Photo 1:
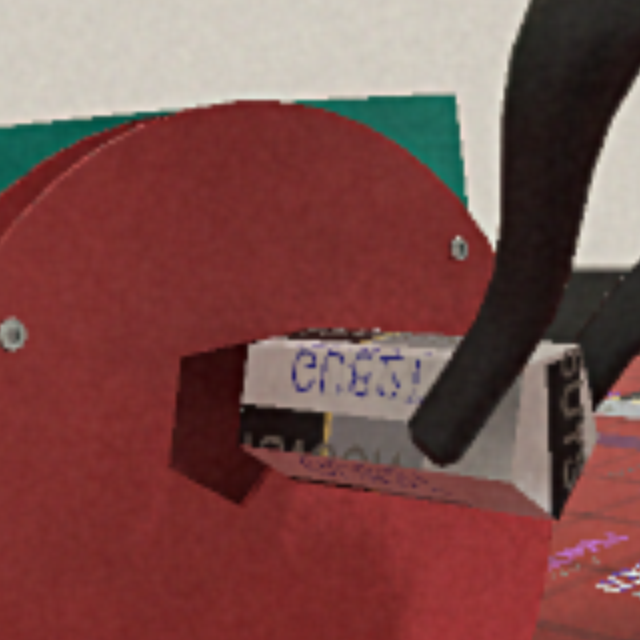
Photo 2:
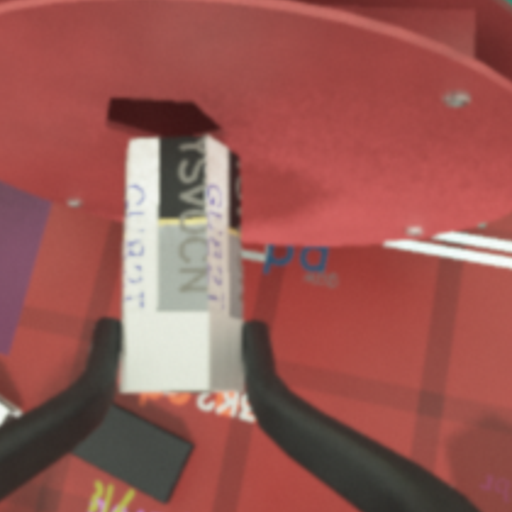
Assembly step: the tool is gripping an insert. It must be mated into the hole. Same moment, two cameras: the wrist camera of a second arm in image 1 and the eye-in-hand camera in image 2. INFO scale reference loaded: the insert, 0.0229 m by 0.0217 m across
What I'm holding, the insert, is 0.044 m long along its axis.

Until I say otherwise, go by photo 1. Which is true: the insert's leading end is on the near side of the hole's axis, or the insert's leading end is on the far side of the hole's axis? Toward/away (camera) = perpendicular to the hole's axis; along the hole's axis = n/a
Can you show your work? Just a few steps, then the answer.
Photo 1: leading end at (287, 401), hole at (233, 420)
Photo 2: leading end at (178, 153), hole at (162, 122)
Let g be the gap along the axis, d the offset away from photo 1's camera, and s the offset downward in photo 1
s ≈ -3.3 mm
In photo 1 it looks 7.6 mm out along the axis: 0.64 g + 0.77 d + 0.01 s = 7.6
In photo 2 it looks 5.4 mm out along the axis: 0.93 g + 0.37 s = 5.4
Solving: g = 7.1 mm, d = 4.0 mm
Answer: far side

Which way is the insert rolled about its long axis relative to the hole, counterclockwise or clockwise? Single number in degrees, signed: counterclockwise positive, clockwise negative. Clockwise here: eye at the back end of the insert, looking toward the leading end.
1

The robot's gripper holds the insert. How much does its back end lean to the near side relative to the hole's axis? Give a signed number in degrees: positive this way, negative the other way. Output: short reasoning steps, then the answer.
If it were straight, the insert would be seen about 42° from end-on
It's seen about 50° from end-on
Its back end leans 50 - 42 = 8° to the far side, so its leading end points to the near side
Answer: -8

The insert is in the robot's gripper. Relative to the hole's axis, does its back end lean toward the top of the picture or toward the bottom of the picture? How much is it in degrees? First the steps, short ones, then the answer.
Leading end at (287, 401)
30 mm back along its center line: (460, 419)
If it were straight, that would be at (442, 410)
The difference has a component of 8.1 px toward the bottom of the picture
At about 7.64 px/mm, that's 8.1 / 7.64 = 1.1 mm
Its back end leans asin(1.1 / 30) = 2° that way, so its leading end points toward the top of the picture
Answer: down, 2°

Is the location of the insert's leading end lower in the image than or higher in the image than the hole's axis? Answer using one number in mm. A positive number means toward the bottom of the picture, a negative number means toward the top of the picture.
-3.3

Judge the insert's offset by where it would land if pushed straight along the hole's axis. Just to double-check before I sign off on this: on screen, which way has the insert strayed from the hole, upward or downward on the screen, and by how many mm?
Upward, 3.3 mm
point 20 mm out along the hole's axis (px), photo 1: (327, 427)
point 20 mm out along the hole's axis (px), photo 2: (147, 219)
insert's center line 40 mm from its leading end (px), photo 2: (177, 366)
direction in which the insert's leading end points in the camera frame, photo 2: [0.01, -0.97, 0.26]
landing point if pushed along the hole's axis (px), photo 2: (183, 119)
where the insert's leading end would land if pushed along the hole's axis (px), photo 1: (255, 399)
